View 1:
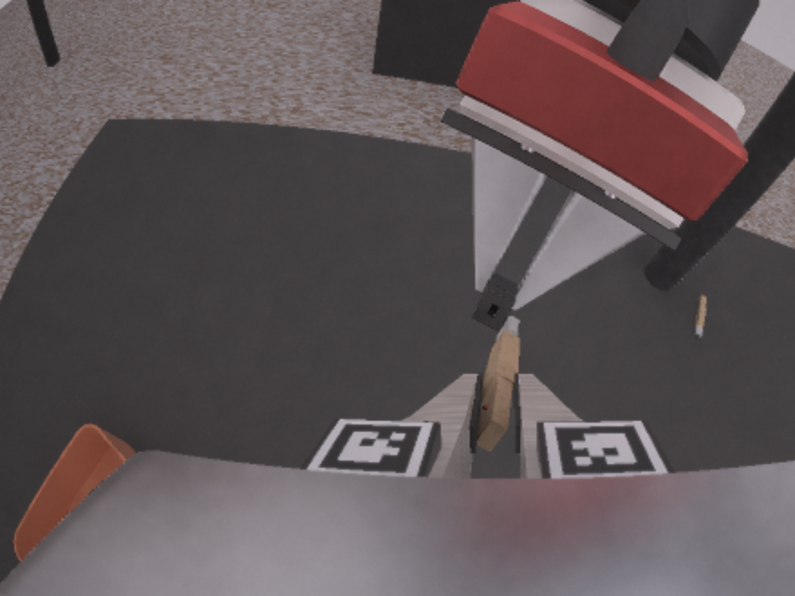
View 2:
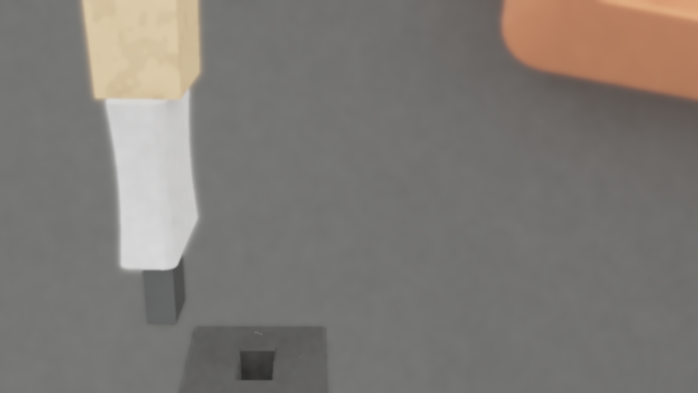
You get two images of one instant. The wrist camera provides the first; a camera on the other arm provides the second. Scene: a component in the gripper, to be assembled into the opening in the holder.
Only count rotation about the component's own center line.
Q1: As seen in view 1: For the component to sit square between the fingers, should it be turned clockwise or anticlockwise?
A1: anticlockwise
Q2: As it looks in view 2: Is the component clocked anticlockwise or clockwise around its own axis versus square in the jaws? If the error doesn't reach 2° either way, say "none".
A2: clockwise
